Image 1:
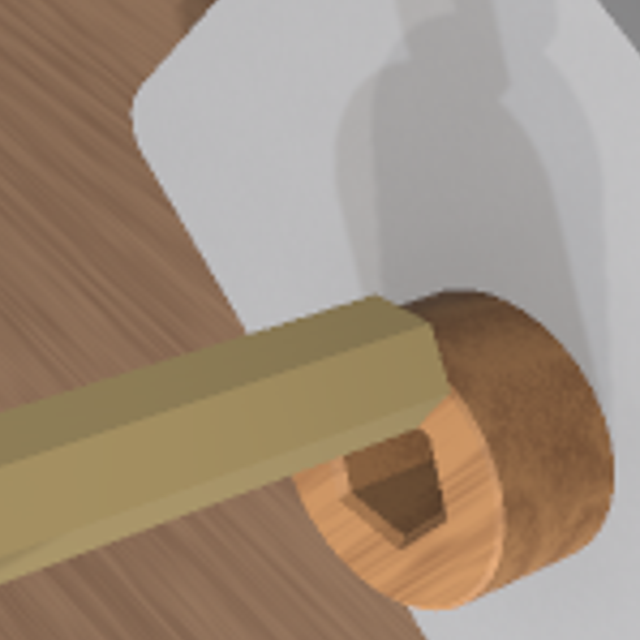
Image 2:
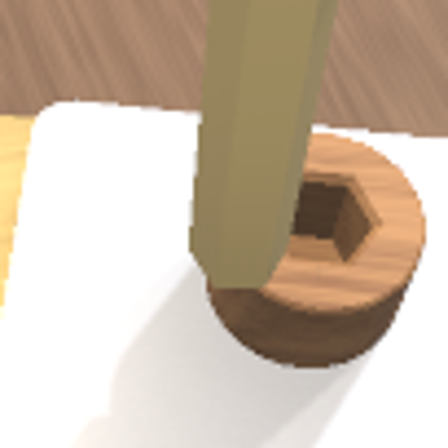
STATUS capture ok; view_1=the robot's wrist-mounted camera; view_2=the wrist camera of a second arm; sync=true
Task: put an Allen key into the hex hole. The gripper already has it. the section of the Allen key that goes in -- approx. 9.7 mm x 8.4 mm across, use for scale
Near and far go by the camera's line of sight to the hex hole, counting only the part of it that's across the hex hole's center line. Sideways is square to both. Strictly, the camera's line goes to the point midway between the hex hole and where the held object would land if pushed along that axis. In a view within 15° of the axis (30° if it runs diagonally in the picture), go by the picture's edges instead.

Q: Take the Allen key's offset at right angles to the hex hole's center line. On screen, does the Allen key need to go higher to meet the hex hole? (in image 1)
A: No

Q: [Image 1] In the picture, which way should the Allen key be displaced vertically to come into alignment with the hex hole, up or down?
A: Down

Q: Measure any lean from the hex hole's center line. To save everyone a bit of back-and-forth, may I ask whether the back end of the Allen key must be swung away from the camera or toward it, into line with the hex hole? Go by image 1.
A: Away

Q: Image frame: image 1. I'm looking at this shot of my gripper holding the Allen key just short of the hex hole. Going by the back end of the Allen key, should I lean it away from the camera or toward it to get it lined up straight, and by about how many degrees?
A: Away from the camera, 2°

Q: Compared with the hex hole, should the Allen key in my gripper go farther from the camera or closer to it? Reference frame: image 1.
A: It should go farther from the camera.

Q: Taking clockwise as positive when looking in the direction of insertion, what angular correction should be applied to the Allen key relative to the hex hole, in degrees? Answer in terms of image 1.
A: 7°

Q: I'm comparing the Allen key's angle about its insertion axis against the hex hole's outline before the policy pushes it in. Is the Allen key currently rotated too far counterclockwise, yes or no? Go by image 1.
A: Yes.

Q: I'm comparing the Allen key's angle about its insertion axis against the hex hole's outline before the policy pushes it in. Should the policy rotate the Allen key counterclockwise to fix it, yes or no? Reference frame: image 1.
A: No.
